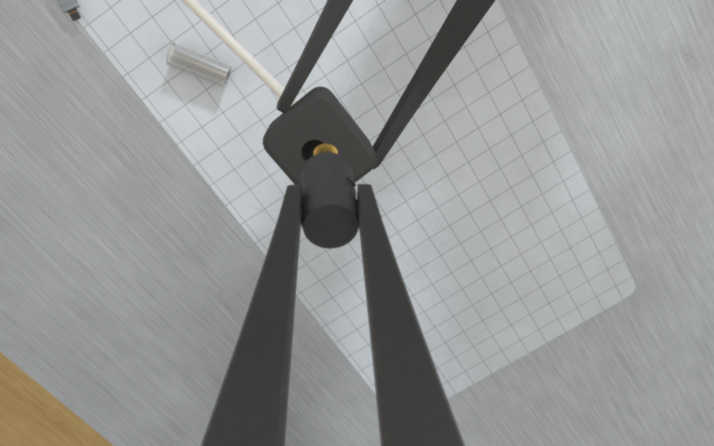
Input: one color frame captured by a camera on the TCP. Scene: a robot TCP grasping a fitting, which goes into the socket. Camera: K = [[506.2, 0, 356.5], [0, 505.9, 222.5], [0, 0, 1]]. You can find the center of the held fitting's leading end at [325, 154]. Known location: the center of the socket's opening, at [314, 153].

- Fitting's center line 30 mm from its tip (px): [330, 215]
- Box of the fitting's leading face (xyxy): [312, 142, 338, 165]
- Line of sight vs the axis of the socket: 13 deg
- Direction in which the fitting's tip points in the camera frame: [-0.09, -0.60, 0.80]

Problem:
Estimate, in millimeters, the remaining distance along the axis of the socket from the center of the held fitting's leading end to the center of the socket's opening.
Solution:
Can't tell exactly when looking along the axis: probably 4 to 20 mm. A look from the side would help.
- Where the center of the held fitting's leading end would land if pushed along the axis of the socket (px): [325, 149]
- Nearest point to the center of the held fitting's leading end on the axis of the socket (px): [314, 158]

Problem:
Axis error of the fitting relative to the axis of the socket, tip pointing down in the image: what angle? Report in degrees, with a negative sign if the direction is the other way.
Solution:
-16

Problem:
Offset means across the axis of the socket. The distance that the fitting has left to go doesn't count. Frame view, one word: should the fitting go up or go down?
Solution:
down

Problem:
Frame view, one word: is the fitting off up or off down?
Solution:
up

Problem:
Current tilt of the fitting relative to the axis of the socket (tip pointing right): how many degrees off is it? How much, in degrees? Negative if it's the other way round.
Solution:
-1
